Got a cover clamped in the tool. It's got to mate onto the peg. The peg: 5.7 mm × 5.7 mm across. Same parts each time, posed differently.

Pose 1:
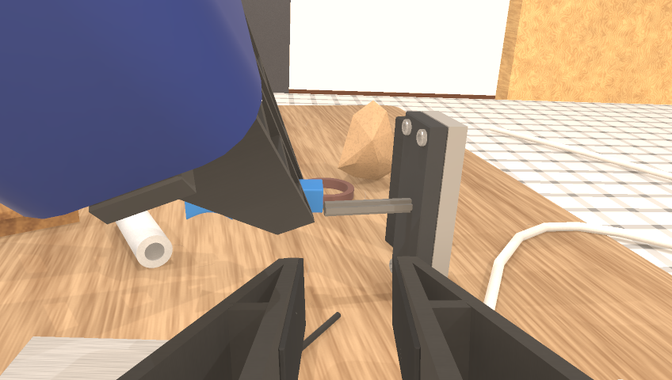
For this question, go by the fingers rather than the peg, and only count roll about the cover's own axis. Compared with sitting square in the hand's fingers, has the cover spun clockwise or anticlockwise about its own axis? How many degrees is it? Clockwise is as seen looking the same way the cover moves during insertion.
Anticlockwise, 33.0°
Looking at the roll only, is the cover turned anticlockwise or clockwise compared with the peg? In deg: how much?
Clockwise, 5.2°
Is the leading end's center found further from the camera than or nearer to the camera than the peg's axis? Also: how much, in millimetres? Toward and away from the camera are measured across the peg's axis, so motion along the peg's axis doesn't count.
Nearer, 2 mm
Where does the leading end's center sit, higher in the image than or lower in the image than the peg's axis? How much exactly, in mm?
Higher, 5 mm
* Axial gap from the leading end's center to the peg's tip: 1 mm

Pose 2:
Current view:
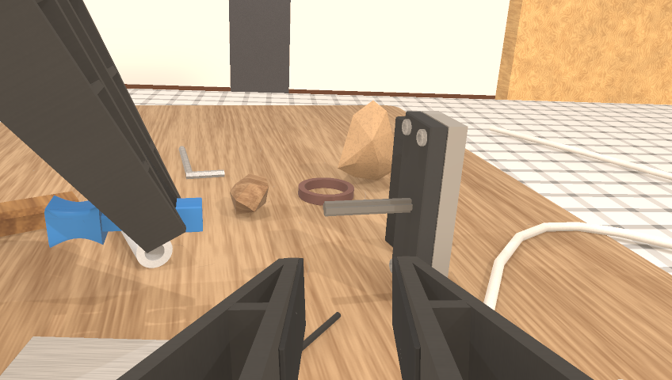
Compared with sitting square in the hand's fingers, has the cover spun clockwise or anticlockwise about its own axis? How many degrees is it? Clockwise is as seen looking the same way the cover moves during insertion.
0.0°
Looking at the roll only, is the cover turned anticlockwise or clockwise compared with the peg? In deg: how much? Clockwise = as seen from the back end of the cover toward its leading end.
0.0°
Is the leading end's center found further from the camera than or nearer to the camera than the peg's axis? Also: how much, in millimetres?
0 mm
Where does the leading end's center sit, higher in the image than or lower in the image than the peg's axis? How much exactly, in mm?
0 mm
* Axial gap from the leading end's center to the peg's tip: 49 mm

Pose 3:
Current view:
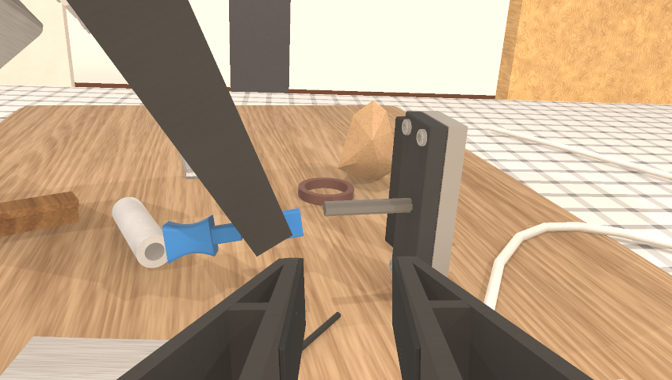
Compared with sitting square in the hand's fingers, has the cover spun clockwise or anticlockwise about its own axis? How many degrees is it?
Anticlockwise, 0.5°
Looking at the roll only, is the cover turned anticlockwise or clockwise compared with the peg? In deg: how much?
Anticlockwise, 16.5°
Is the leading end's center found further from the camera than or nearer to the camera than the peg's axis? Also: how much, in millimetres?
Further, 2 mm
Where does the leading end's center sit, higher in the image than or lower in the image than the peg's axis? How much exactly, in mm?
Lower, 5 mm
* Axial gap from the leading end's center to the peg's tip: 9 mm

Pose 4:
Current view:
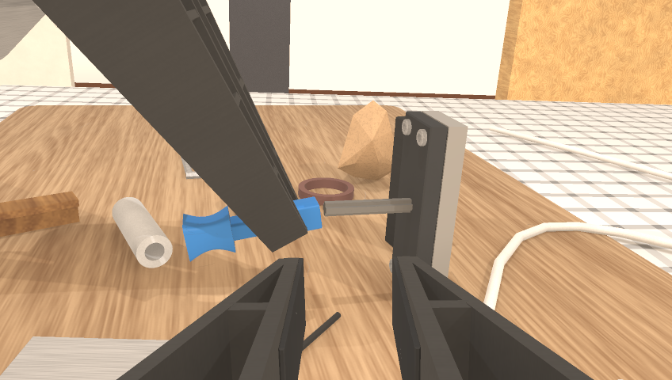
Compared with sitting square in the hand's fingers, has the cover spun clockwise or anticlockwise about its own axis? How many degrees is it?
Clockwise, 0.9°
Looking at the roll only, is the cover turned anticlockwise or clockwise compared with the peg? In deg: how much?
Anticlockwise, 0.3°
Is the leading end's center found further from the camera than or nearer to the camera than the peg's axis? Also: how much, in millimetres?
Further, 2 mm
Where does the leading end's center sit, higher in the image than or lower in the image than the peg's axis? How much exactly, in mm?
Lower, 1 mm
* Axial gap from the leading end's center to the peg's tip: 2 mm

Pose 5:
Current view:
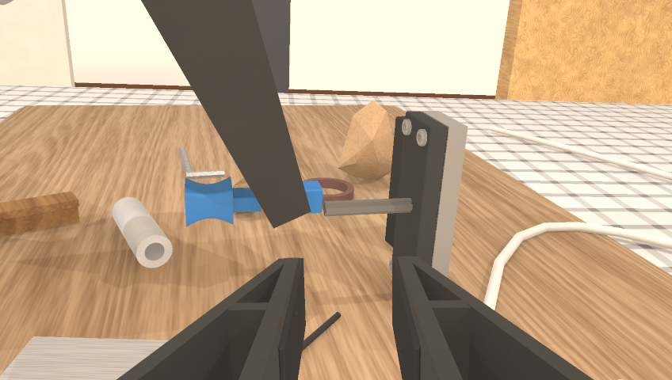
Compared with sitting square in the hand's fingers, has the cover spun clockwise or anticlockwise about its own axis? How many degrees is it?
Clockwise, 7.8°
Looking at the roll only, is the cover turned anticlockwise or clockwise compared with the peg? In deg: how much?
Clockwise, 2.2°
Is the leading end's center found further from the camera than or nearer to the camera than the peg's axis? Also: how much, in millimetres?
Further, 2 mm
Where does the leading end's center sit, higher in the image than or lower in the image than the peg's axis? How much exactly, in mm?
Higher, 5 mm
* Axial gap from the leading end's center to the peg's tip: 1 mm

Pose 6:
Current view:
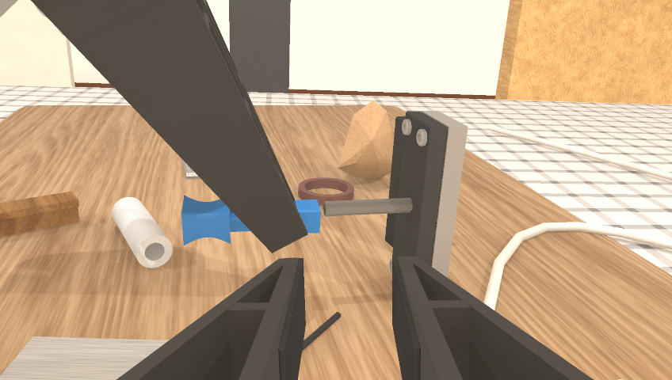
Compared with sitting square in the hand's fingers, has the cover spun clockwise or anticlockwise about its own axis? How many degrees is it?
0.0°
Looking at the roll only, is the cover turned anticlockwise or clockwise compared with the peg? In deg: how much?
Clockwise, 5.9°
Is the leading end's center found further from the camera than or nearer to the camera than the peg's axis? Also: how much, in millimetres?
Further, 1 mm
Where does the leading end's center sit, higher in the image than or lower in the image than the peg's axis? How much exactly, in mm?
Lower, 3 mm
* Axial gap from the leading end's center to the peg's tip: 2 mm

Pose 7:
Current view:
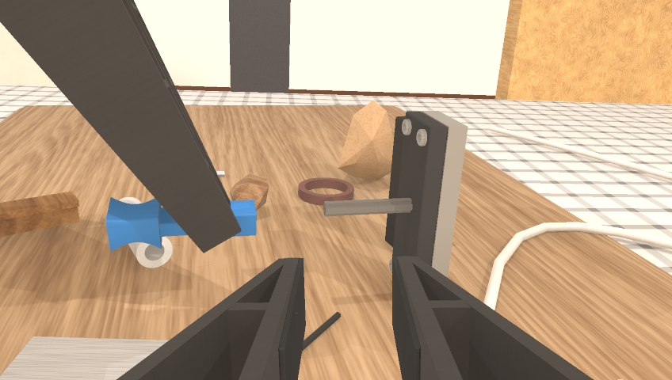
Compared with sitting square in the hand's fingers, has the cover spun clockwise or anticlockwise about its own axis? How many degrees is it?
Clockwise, 21.9°
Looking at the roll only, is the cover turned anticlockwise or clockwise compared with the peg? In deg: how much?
Clockwise, 13.4°
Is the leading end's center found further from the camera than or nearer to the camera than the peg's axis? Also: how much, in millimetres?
Nearer, 1 mm
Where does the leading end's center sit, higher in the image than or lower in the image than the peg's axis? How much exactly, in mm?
Lower, 2 mm
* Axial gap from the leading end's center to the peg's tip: 28 mm

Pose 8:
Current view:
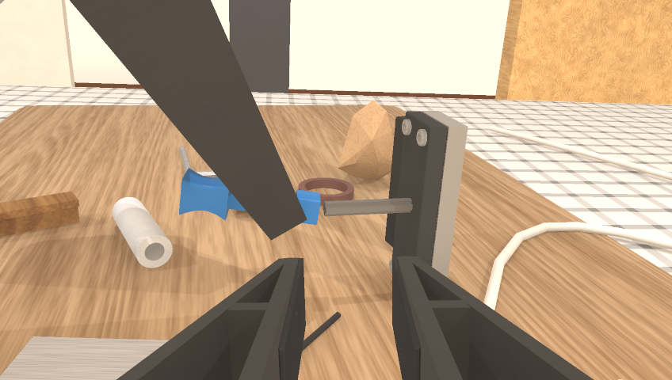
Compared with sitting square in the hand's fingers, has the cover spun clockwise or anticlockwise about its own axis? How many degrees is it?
Clockwise, 0.6°
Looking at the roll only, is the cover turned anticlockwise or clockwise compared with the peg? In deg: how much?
Anticlockwise, 0.3°
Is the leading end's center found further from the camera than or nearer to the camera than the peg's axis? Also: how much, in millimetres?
Nearer, 2 mm
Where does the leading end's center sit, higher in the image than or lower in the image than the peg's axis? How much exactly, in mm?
0 mm
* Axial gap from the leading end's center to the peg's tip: 3 mm
